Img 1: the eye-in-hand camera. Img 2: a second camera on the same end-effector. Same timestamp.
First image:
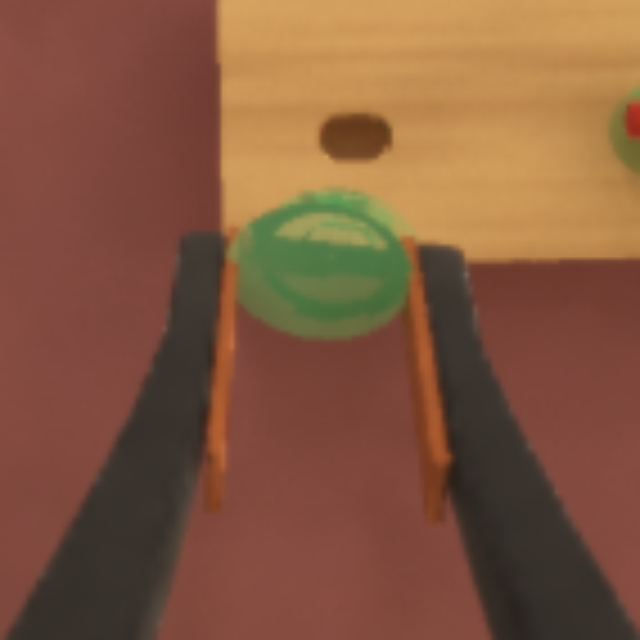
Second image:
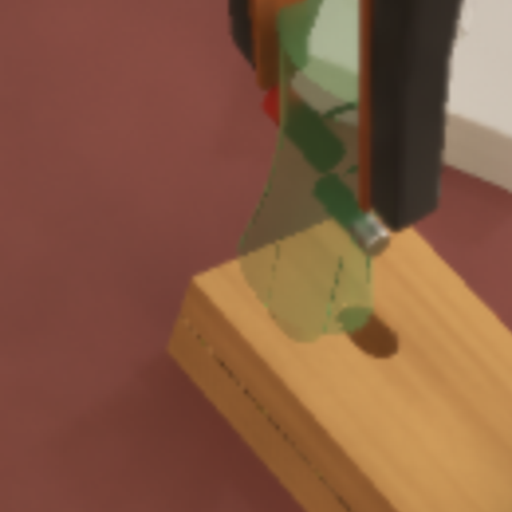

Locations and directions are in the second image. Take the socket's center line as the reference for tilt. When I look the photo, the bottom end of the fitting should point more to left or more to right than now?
left
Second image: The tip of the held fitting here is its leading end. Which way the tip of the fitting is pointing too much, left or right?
It points too much to the right.
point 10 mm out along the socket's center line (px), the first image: (360, 128)
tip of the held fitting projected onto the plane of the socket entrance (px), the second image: (280, 355)
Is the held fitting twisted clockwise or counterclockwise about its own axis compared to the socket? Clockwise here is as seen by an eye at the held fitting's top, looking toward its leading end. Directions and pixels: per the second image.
clockwise
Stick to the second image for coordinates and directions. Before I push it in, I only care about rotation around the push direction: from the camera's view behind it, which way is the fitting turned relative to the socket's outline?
Clockwise
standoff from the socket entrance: 4.6 mm
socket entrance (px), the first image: (354, 137)
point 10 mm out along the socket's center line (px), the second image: (407, 249)
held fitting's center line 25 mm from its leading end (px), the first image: (321, 269)
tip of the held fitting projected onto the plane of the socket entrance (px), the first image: (340, 244)
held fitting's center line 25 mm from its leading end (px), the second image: (350, 68)
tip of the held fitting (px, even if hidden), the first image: (342, 243)
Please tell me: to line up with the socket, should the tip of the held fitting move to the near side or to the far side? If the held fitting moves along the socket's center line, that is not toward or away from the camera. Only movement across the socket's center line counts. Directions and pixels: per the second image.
far side
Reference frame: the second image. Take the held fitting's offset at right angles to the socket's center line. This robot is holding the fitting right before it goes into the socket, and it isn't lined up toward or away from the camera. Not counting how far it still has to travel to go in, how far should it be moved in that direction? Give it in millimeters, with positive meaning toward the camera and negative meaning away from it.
-7.1 mm
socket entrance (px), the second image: (368, 329)
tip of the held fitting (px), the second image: (295, 319)
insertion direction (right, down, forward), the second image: [-0.31, 0.54, 0.78]
